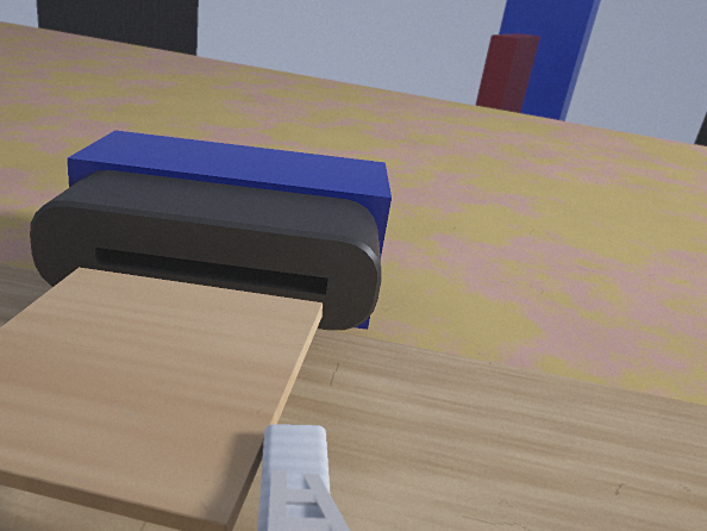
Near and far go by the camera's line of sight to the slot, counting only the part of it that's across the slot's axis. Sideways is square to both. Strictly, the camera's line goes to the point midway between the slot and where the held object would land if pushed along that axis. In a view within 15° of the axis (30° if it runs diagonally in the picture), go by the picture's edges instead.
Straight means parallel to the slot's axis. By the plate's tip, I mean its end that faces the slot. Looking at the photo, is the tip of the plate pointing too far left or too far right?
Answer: It's pointing too far right.
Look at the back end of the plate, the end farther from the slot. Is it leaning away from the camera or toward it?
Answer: Away
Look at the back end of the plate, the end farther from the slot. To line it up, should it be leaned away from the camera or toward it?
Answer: Toward it
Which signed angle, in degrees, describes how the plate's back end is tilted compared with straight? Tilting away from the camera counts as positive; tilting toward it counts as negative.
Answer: +6°
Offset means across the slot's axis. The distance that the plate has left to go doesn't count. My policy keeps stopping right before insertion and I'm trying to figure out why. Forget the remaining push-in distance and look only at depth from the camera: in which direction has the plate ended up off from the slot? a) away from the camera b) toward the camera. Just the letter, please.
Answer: b
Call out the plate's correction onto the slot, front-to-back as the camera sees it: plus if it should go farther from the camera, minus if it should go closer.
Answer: +3 mm
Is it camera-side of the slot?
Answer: Yes.
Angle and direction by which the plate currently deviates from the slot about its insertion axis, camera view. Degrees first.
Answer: 4° counterclockwise
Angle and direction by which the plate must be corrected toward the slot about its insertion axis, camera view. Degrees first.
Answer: 4° clockwise
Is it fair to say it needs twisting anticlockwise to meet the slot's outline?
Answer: No
